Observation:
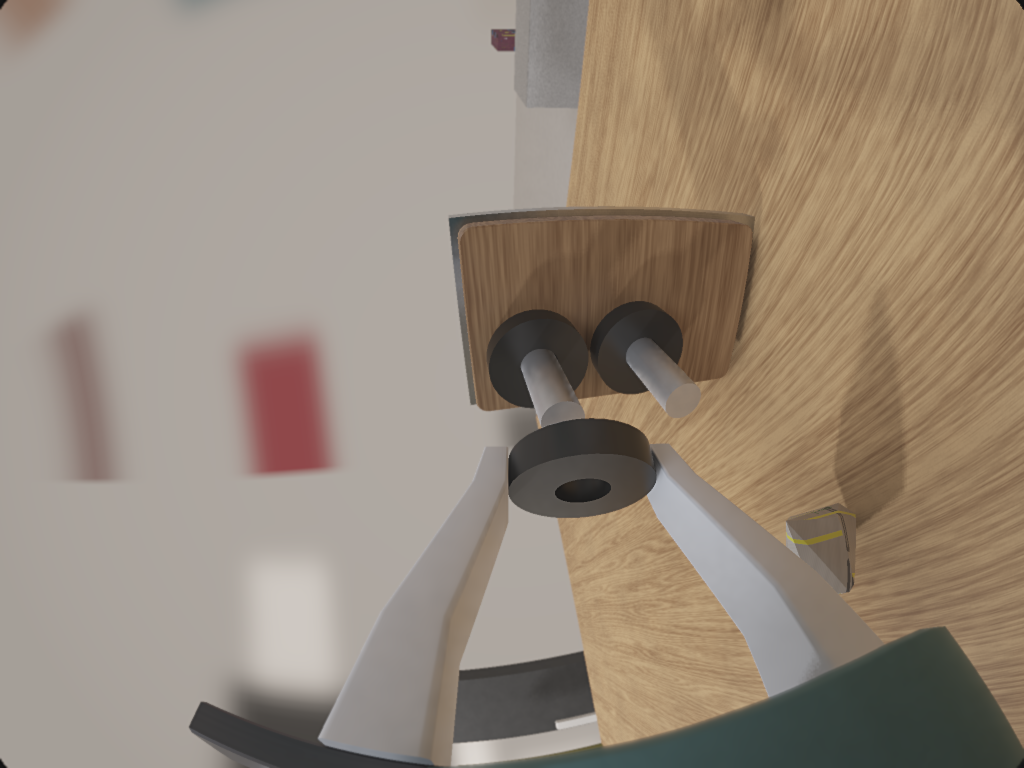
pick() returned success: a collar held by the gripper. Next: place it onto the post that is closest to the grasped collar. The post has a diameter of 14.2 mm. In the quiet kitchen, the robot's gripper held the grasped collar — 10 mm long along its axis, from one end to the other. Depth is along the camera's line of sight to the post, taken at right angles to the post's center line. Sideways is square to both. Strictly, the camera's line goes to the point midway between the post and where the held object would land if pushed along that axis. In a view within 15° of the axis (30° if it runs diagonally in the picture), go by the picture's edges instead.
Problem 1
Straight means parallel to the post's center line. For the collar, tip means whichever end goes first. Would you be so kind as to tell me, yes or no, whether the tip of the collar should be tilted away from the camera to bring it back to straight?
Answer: Yes
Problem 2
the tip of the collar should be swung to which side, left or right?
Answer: left
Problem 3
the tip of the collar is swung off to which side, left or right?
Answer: right
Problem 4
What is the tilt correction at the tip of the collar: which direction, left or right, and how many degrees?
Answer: Left, 14°
